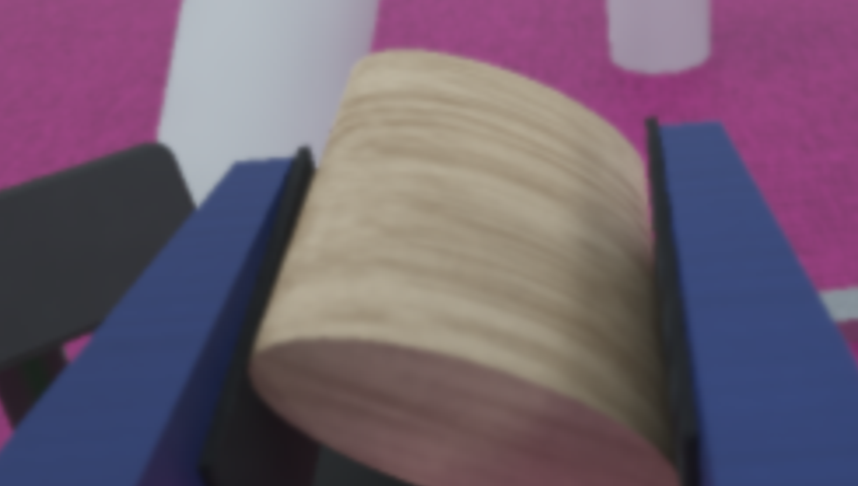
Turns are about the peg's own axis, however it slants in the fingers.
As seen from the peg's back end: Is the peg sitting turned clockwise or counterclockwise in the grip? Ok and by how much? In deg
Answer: Clockwise, 29.8°
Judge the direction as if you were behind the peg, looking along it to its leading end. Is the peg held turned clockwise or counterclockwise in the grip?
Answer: Clockwise
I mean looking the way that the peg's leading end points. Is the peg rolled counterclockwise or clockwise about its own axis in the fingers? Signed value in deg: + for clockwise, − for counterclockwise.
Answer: +29.8
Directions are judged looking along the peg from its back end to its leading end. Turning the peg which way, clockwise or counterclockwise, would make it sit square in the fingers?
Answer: Counterclockwise
